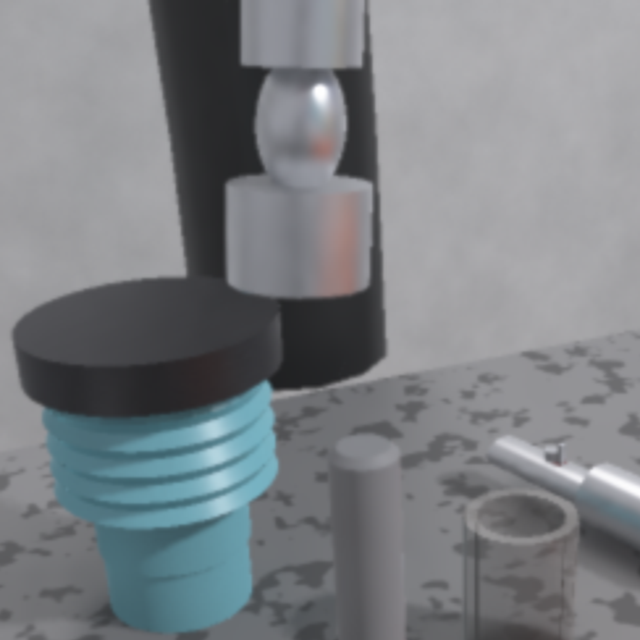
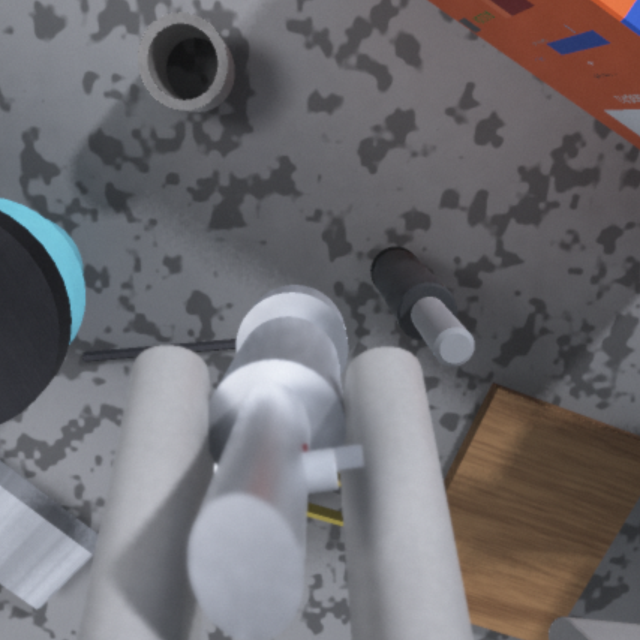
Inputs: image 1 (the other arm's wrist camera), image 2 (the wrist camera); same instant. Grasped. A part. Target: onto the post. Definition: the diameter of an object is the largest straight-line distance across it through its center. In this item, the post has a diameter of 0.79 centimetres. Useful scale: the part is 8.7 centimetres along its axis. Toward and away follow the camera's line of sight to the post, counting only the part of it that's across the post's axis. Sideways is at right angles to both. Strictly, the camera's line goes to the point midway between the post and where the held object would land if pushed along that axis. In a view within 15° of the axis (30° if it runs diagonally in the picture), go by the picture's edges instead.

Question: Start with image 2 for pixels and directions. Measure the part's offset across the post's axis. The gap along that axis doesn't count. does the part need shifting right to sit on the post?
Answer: yes
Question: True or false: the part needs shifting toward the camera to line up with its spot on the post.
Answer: False
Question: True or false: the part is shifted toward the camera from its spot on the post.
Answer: True
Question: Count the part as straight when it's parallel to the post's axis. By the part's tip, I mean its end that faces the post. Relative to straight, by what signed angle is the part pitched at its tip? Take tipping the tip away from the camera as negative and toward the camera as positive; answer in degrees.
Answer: -7°
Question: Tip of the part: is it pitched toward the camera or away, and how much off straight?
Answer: Away, 7°
